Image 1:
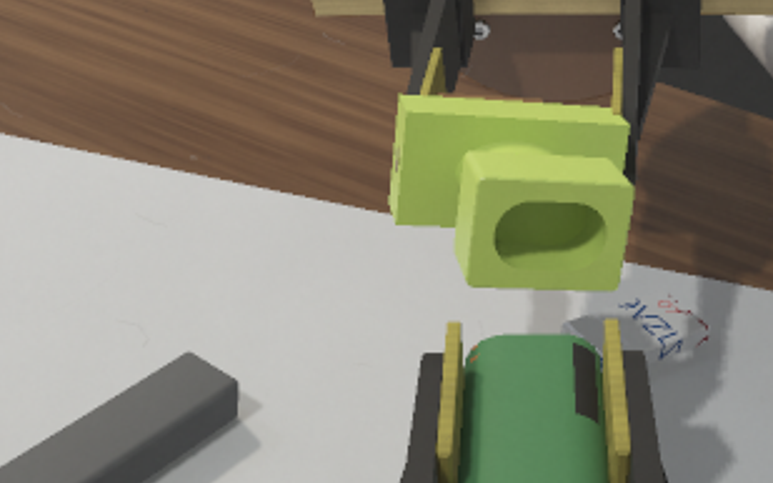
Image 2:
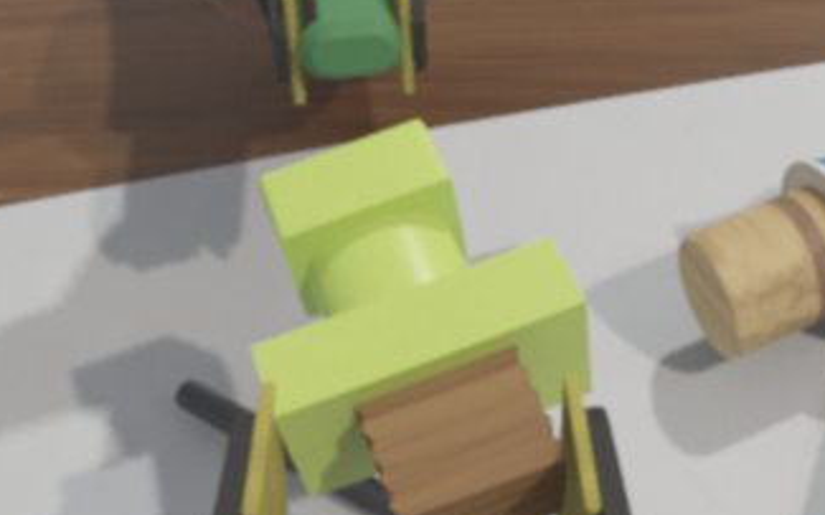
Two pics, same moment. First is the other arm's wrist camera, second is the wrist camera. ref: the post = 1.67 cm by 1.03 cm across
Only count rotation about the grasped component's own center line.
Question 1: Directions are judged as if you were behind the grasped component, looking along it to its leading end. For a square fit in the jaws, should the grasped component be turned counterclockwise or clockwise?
Clockwise

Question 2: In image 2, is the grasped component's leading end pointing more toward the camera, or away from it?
Away
